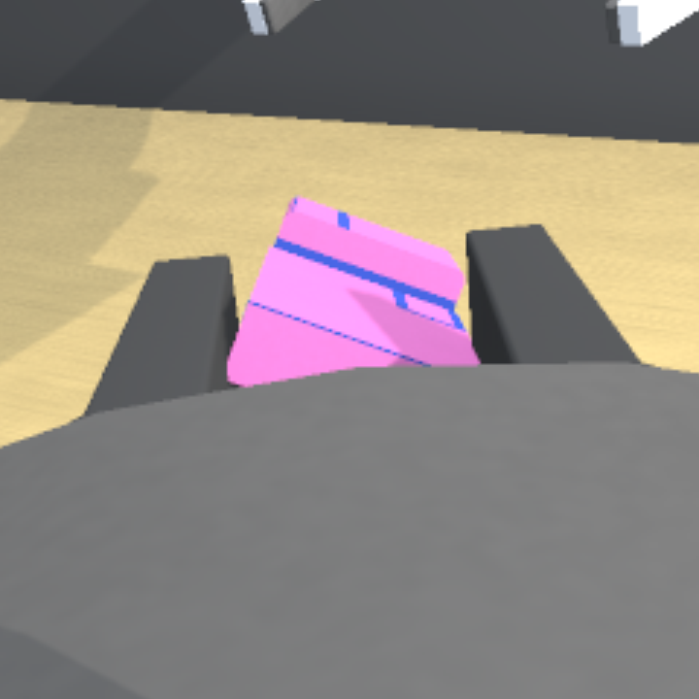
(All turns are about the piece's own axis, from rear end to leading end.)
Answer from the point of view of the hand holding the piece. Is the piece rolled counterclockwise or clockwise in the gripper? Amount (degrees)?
26 deg clockwise
